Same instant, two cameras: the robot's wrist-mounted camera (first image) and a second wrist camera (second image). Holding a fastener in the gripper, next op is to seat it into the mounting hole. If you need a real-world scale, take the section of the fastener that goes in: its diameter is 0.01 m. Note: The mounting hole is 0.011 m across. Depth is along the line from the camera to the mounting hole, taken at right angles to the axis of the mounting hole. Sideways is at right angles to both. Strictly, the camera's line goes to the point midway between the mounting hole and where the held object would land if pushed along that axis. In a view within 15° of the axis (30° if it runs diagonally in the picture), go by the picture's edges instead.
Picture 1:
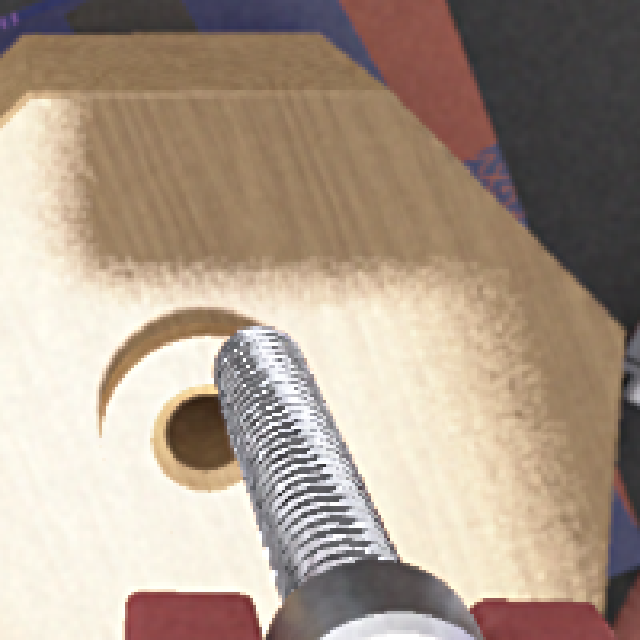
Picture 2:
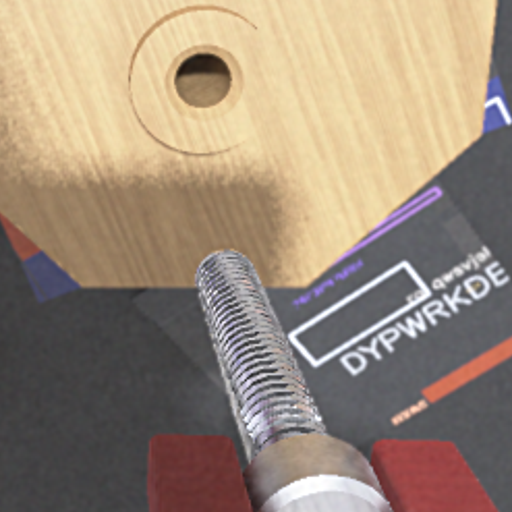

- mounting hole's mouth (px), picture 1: (208, 438)
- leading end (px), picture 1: (258, 368)
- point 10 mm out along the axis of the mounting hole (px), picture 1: (218, 470)
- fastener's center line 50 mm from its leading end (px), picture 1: (350, 607)
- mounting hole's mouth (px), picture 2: (204, 83)
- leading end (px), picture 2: (224, 276)
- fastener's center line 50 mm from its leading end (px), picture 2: (291, 456)
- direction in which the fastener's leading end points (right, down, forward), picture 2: [-0.01, -0.28, 0.96]
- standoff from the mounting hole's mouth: 36 mm
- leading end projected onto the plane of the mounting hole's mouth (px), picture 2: (199, 198)
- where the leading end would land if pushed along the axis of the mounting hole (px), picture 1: (214, 266)

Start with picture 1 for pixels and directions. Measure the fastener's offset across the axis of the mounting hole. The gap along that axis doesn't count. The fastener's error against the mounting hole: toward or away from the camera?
Toward

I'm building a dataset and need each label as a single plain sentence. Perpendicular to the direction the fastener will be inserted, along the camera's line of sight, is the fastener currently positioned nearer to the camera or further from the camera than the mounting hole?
It is positioned nearer to the camera.

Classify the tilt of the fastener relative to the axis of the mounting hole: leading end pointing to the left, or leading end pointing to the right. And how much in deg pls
right, 0.9°

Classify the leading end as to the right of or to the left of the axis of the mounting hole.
right
